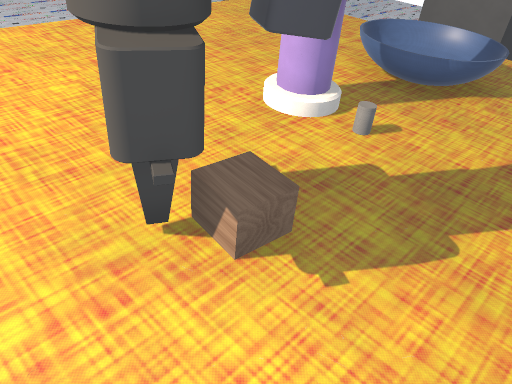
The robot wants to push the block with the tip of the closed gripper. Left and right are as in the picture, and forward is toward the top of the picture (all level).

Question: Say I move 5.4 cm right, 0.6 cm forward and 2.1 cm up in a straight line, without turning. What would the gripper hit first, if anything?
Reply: The block
